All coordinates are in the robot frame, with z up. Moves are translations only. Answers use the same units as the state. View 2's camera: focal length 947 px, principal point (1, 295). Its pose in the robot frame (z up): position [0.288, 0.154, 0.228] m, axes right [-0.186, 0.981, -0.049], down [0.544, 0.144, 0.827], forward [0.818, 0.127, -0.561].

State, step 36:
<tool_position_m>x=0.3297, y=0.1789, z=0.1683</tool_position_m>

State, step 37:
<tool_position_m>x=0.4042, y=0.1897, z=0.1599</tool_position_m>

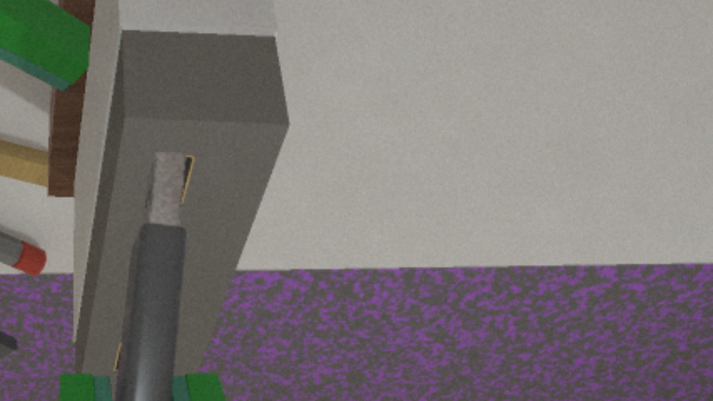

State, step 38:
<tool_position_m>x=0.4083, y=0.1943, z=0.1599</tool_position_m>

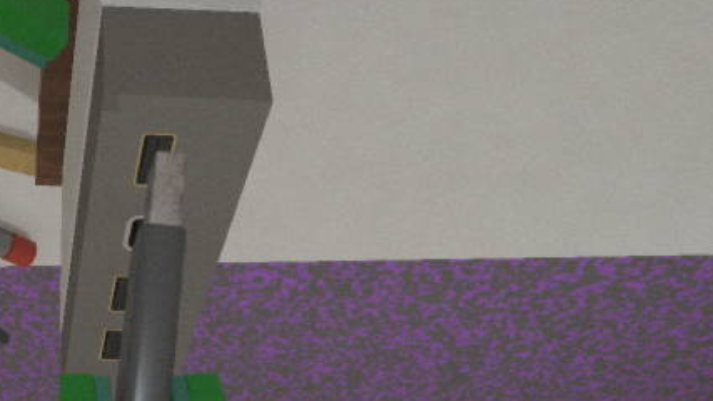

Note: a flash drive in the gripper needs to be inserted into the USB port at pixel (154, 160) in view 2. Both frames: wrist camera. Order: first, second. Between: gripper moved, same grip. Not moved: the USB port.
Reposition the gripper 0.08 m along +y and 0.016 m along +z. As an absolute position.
x=0.4083, y=0.2743, z=0.1759
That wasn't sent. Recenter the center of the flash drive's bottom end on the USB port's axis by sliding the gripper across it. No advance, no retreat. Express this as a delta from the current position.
x=0.0082, y=0.0010, z=0.0000
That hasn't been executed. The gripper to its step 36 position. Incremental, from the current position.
x=-0.0786, y=-0.0154, z=0.0084
